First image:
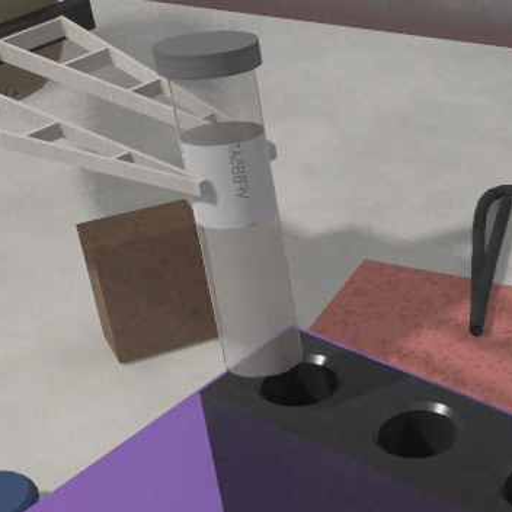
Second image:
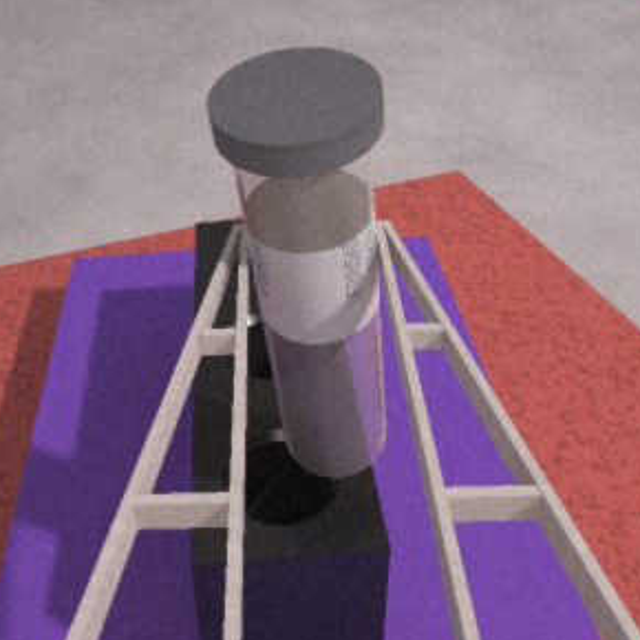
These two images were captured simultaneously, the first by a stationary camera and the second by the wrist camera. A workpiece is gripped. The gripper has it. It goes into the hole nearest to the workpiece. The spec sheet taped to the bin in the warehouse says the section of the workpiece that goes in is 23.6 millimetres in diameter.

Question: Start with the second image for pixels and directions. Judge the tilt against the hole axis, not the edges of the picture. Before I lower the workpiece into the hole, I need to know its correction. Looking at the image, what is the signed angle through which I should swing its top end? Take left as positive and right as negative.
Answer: -5°
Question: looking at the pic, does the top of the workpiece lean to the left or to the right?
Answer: left
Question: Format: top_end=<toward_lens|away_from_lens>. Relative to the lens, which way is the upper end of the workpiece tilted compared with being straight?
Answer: top_end=toward_lens
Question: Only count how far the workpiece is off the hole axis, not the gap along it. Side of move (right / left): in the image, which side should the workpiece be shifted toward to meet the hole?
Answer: Left
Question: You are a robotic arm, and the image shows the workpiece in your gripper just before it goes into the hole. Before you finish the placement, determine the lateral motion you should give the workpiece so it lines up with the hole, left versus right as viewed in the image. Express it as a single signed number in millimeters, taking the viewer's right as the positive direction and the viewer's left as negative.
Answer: -12.8 mm
